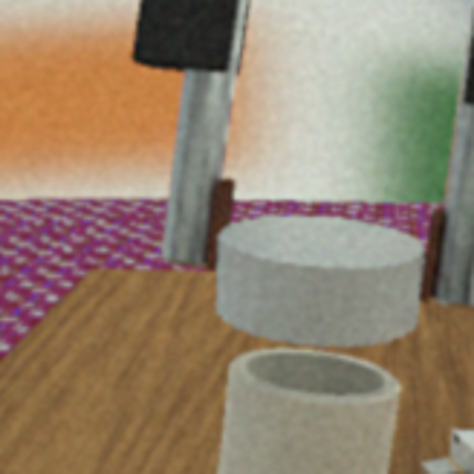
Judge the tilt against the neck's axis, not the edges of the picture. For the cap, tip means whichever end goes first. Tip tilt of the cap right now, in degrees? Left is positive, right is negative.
-3°
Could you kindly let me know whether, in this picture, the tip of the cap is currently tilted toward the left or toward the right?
The tip is tilted toward the right.
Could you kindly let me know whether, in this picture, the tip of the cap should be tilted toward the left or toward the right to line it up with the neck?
The tip should be tilted toward the left.
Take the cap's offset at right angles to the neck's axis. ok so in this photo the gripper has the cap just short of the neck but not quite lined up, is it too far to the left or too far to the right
too far to the left
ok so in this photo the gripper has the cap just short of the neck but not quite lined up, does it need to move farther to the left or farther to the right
farther to the right
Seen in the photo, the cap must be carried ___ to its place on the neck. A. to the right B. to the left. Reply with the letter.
A
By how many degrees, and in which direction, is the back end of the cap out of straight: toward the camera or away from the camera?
6°, toward the camera
